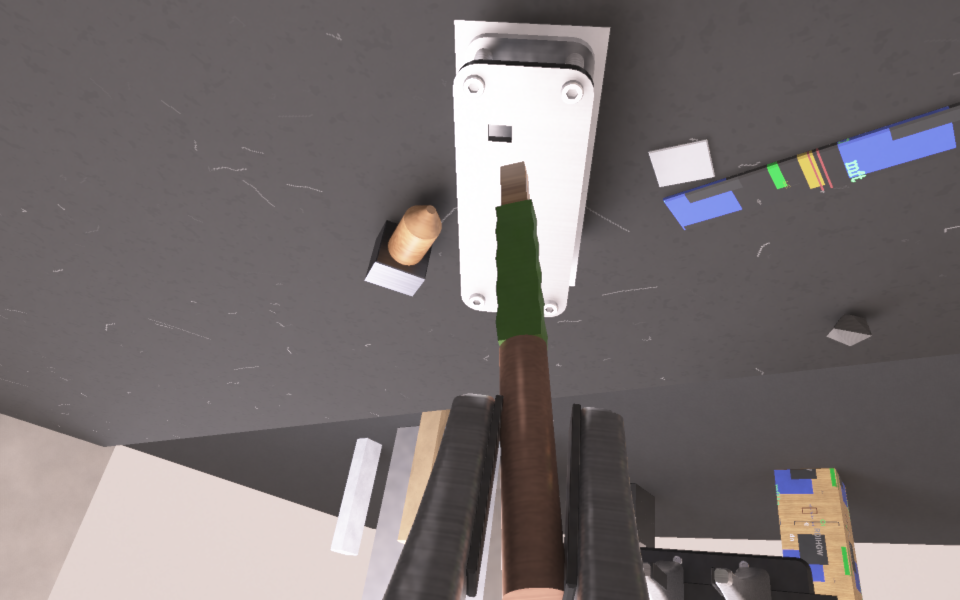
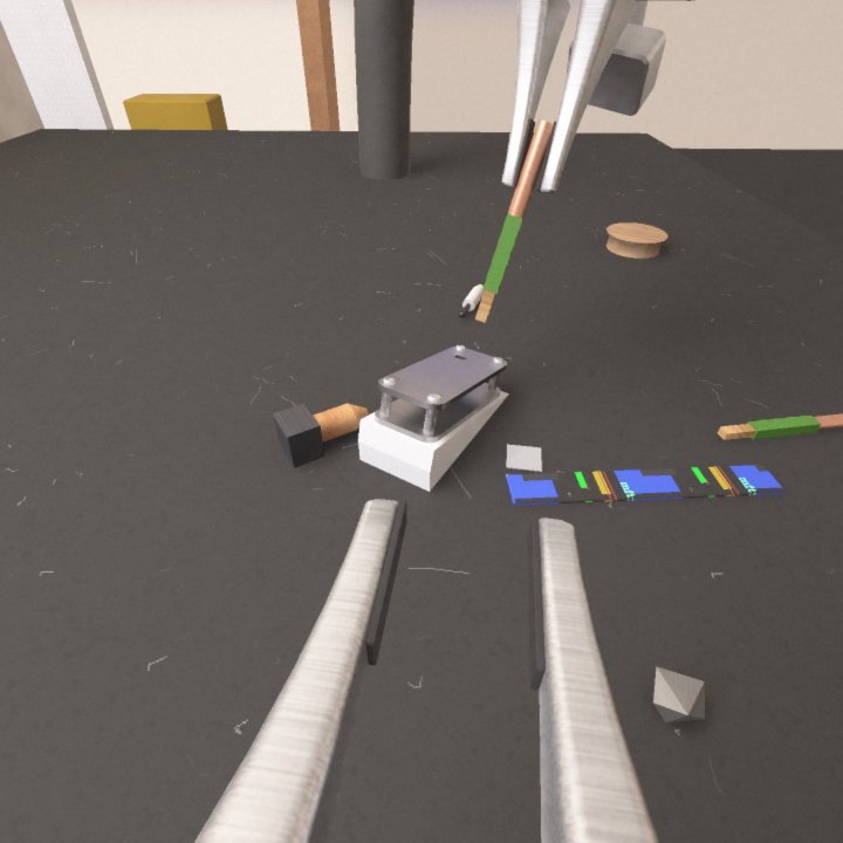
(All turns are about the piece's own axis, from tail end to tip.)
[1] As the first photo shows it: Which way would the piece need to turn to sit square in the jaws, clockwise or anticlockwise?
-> Clockwise
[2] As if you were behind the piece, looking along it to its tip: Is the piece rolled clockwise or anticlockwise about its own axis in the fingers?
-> Anticlockwise
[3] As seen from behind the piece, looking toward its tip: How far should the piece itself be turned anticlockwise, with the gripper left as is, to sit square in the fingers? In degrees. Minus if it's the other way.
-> -15
